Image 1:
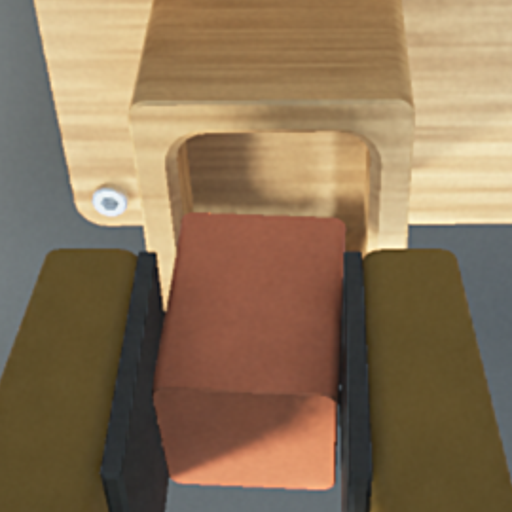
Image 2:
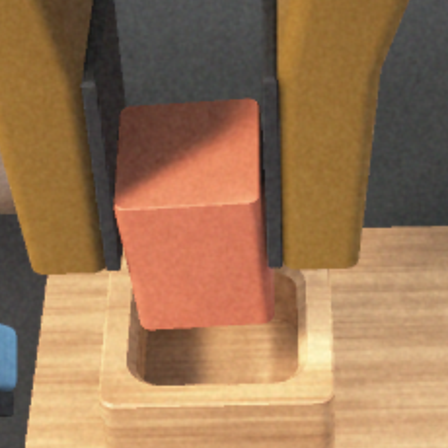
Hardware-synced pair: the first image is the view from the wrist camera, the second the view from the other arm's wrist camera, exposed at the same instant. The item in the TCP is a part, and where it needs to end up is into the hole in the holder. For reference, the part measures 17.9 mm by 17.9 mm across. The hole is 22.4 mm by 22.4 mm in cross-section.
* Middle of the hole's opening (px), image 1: [275, 217]
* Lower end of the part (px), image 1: [266, 268]
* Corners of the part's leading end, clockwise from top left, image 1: [180, 210], [346, 216], [343, 321], [195, 315]
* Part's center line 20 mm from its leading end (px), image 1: [250, 413]
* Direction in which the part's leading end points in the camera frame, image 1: [0.05, -0.80, 0.60]
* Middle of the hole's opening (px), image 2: [217, 320]
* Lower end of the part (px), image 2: [208, 276]
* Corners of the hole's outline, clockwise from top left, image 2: [142, 268], [296, 265], [299, 376], [134, 379]
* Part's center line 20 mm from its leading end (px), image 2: [190, 172]
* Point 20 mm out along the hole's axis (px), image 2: [210, 209]
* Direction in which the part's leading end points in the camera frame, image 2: [0.09, 0.56, 0.82]
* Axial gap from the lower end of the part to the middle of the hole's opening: 8.8 mm
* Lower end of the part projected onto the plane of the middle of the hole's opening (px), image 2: [211, 323]
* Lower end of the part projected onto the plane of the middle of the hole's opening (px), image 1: [268, 220]
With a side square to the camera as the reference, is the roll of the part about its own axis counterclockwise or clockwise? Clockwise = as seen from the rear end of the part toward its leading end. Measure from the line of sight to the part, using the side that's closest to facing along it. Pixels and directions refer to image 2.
Clockwise
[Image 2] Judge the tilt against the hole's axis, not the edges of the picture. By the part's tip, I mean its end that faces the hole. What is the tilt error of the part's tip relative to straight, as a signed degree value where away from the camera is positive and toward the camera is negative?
+7.2°
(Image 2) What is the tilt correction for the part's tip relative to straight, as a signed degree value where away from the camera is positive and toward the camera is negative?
-7.2°
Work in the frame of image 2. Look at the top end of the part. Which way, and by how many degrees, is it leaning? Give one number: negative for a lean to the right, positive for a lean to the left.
+3.6°
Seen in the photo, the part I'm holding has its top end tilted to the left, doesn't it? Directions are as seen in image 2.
Yes
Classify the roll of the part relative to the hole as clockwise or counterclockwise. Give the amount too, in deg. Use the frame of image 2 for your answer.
Clockwise, 0.4°
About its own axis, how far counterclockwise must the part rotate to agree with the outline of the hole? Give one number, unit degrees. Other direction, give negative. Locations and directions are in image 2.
0.4
